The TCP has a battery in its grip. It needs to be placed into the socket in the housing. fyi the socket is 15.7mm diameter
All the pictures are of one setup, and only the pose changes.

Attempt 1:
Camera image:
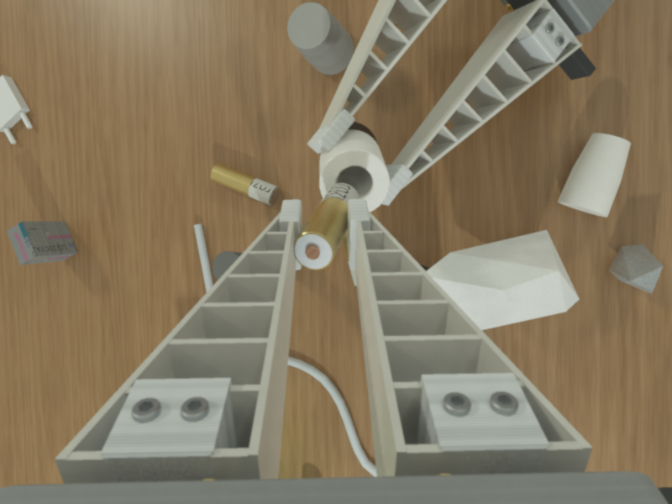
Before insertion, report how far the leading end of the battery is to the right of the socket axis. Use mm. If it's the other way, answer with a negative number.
-5.8

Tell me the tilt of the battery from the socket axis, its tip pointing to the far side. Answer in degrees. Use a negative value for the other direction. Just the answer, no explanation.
2

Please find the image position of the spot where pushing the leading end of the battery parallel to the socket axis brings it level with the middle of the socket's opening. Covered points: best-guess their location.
[342, 195]

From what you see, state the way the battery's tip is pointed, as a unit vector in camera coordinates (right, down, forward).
[0.21, -0.44, 0.88]

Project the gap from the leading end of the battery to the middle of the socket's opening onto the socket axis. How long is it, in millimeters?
3.9 mm

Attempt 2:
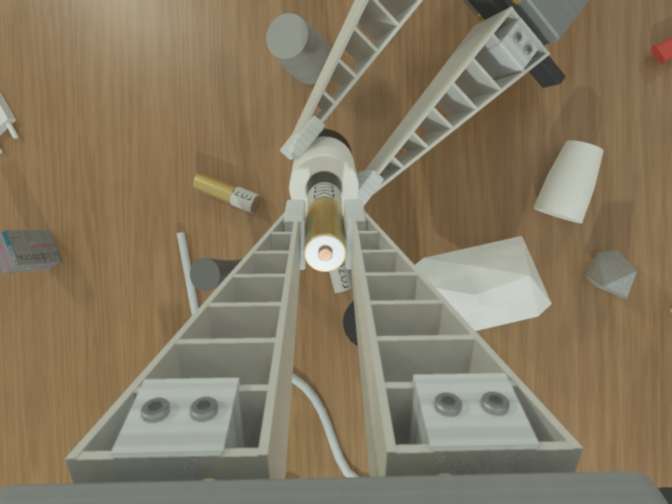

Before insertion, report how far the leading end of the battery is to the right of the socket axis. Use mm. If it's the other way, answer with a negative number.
0.1

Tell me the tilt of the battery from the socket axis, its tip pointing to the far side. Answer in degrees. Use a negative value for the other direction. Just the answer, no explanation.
-1

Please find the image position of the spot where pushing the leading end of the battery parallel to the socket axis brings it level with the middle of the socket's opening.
[324, 194]

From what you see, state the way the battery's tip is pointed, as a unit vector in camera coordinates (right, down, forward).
[-0.03, -0.46, 0.89]

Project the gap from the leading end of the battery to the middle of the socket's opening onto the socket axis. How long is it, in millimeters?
4.9 mm

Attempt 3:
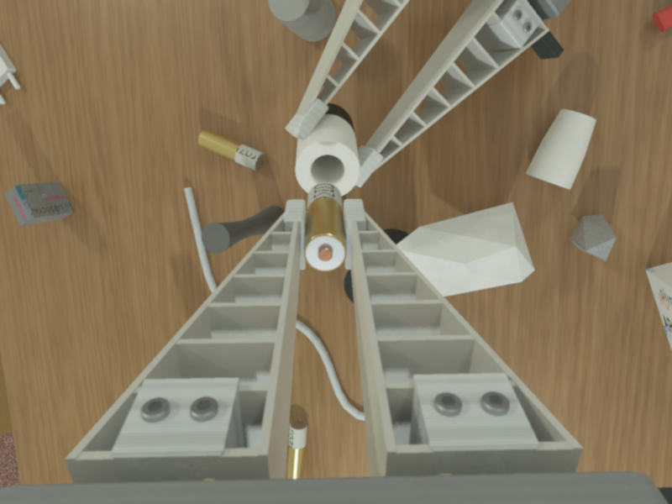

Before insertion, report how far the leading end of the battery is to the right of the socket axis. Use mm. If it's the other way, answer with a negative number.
-1.7

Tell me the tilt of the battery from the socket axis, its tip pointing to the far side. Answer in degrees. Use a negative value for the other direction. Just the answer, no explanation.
8

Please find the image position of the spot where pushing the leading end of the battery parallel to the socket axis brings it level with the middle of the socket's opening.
[324, 173]

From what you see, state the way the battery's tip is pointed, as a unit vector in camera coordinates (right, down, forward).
[-0.03, -0.46, 0.89]

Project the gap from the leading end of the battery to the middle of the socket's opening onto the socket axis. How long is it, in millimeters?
23.4 mm
